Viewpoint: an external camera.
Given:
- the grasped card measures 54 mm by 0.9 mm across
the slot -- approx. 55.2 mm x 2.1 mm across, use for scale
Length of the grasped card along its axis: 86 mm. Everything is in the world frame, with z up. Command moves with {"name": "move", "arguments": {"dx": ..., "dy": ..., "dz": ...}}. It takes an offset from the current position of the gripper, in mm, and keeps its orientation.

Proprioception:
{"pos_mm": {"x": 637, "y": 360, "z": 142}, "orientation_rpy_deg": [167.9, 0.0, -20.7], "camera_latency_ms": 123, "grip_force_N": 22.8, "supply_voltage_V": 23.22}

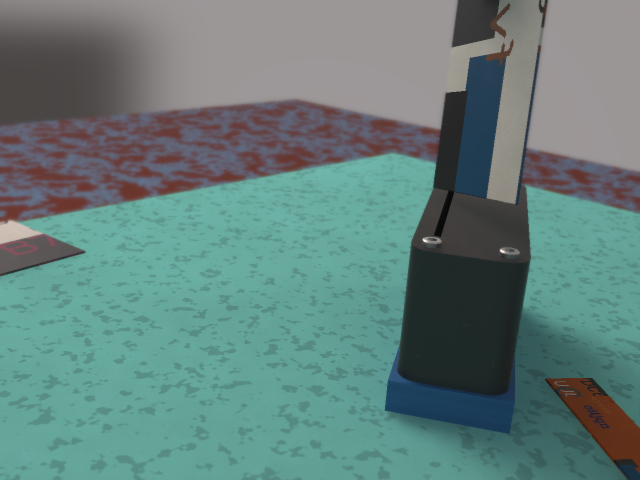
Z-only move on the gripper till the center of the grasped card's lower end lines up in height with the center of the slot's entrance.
{"name": "move", "arguments": {"dx": 0, "dy": 0, "dz": -7}}

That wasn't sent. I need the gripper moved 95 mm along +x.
{"name": "move", "arguments": {"dx": 95, "dy": 0, "dz": 0}}
